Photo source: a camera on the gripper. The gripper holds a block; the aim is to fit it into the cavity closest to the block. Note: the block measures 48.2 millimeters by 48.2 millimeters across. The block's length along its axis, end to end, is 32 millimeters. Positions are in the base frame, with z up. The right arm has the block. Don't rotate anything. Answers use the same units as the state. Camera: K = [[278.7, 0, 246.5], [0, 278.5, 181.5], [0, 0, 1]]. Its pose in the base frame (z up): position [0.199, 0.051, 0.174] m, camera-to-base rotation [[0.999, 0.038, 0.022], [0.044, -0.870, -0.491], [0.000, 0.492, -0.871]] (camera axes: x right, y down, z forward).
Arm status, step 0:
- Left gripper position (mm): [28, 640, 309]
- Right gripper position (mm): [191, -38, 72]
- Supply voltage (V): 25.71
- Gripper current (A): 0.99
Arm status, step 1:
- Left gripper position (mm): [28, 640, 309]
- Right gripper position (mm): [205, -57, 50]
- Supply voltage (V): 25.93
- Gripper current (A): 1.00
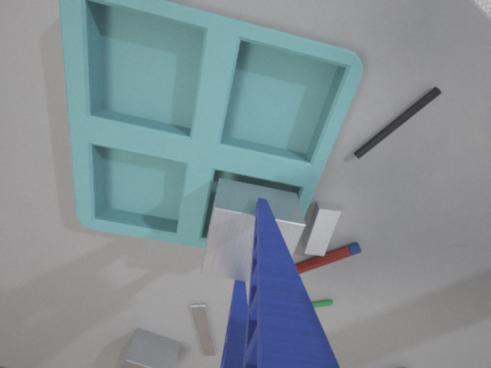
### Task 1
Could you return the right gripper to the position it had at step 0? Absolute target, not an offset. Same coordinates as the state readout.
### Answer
[191, -38, 72]
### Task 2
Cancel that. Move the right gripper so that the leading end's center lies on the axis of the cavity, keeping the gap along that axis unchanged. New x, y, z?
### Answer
[205, -59, 50]
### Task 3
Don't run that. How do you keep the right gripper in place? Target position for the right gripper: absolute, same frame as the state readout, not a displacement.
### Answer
[205, -57, 50]
